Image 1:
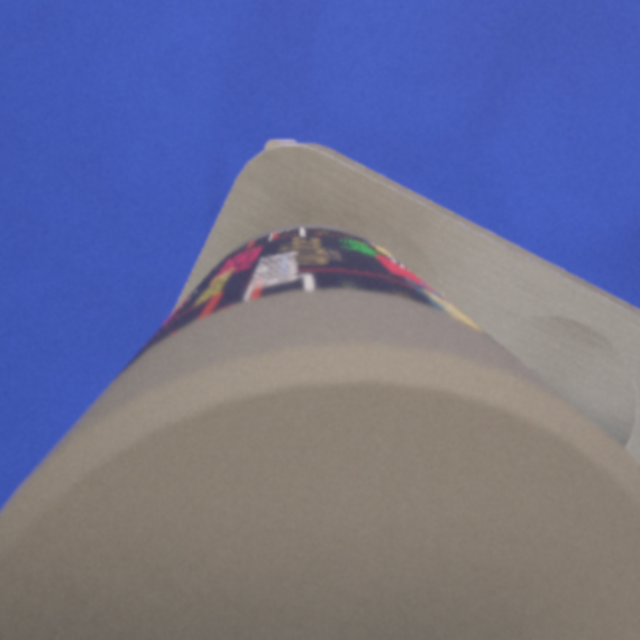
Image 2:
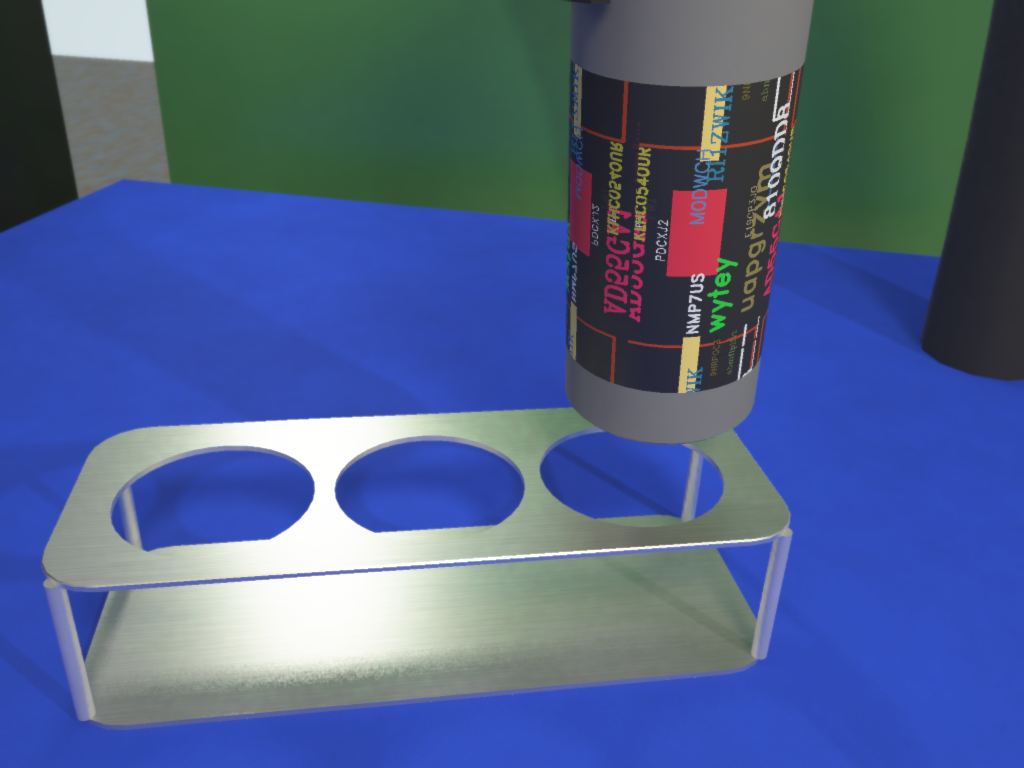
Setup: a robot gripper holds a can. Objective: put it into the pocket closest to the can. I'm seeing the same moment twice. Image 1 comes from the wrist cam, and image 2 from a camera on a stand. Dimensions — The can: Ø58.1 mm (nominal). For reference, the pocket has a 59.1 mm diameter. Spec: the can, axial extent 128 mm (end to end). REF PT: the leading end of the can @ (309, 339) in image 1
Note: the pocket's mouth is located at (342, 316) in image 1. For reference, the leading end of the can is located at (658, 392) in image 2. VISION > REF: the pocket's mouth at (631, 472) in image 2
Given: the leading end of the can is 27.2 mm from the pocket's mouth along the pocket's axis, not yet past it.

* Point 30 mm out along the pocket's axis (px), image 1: (338, 346)
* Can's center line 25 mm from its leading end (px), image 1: (311, 366)
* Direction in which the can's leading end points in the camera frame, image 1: [-0.12, -0.12, 0.99]
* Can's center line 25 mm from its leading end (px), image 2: (663, 322)
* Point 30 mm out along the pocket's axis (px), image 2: (640, 389)
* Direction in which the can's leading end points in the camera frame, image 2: [0.02, 0.84, 0.54]
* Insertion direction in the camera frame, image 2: [-0.03, 0.89, 0.46]
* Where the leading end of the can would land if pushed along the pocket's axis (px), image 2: (649, 466)
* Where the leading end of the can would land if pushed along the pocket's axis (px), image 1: (316, 313)

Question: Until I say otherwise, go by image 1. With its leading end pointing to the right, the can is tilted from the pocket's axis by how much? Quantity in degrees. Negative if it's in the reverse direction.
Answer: -6

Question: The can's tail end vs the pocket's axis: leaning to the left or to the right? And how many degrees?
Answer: 6° right

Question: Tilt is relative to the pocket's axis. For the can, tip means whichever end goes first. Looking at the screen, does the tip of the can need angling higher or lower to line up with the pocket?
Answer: Higher

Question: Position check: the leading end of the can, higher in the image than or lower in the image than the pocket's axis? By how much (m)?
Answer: 0.001 m higher
